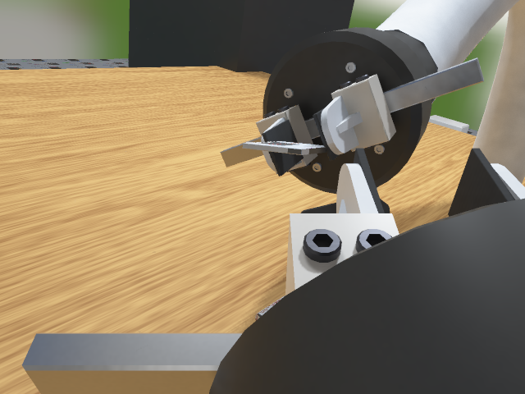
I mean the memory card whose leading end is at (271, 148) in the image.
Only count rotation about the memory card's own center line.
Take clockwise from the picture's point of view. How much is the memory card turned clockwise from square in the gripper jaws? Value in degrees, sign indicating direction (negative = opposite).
+22
